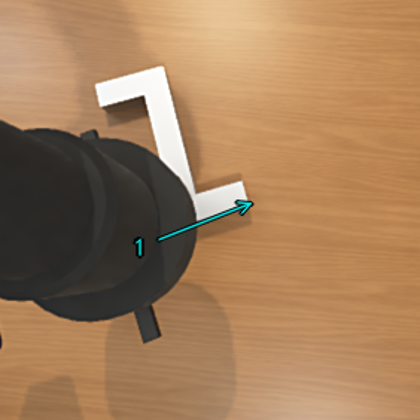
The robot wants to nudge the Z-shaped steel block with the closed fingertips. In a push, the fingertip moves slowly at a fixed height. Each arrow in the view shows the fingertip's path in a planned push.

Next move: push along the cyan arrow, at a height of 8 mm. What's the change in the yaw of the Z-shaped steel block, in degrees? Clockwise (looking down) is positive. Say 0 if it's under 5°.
-34
